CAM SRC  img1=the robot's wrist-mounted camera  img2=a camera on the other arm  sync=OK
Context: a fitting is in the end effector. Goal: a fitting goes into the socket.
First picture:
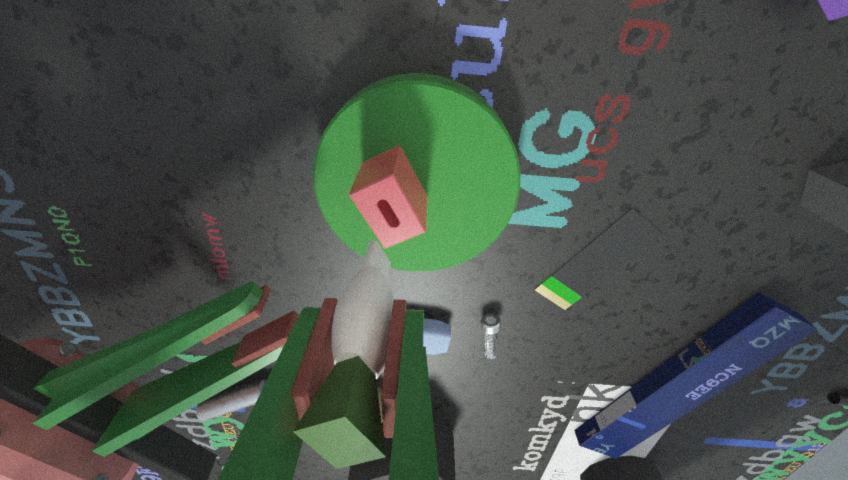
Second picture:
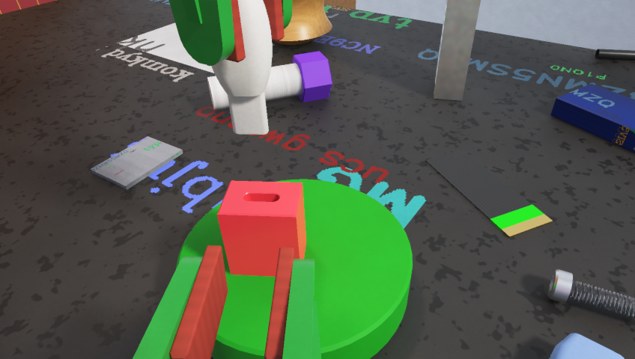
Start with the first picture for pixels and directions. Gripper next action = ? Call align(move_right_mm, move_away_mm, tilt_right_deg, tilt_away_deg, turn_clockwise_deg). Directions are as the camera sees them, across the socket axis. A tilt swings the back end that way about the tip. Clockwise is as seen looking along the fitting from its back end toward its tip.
align(0.0, 0.2, 0, 0, 0)
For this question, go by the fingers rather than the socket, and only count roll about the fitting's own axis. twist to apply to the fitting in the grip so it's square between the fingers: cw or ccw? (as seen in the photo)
cw
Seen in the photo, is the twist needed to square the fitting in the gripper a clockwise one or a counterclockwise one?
It's a clockwise twist.
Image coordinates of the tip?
(380, 253)
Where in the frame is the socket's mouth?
(388, 214)
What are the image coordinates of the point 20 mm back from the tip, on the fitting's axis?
(368, 311)
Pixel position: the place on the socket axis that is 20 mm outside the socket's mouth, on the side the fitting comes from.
(380, 254)
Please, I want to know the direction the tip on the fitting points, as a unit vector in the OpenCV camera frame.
[0.02, -0.55, 0.84]
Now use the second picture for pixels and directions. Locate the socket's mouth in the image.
(261, 196)
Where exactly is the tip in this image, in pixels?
(251, 131)
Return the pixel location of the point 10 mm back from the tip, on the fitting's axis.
(245, 93)
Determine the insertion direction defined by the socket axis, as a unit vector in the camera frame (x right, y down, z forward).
[0.03, 0.80, 0.60]
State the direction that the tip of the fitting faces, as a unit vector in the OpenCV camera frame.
[0.03, 0.80, 0.60]
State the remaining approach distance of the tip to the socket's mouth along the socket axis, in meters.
0.0200 m
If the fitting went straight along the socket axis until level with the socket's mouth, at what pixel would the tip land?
(260, 196)
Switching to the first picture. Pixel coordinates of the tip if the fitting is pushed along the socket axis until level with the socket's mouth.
(388, 213)
